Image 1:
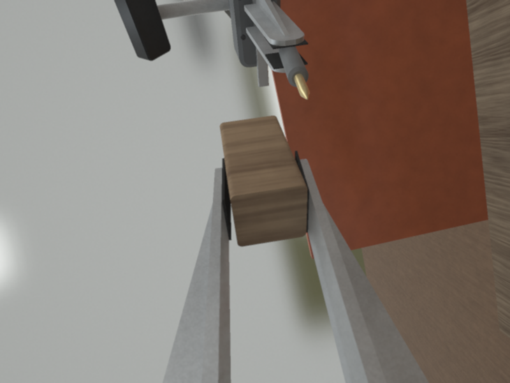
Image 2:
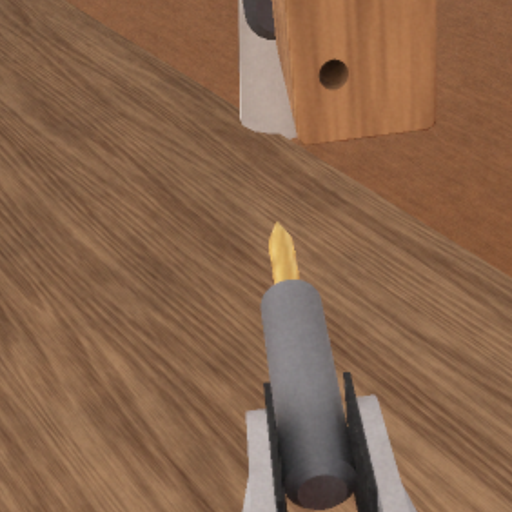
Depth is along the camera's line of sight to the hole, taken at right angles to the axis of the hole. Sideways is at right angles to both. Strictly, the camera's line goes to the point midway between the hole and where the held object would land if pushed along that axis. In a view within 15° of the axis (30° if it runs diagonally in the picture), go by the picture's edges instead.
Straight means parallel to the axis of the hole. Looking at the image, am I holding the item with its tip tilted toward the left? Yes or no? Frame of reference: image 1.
Yes

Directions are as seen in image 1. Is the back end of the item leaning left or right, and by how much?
Right, 5°

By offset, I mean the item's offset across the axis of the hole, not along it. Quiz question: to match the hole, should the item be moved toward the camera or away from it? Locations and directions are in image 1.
Away from it

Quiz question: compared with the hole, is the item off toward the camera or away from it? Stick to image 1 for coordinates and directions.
Toward it

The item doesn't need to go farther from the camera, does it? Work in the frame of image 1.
Yes, it does.

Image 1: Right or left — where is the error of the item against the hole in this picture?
Right
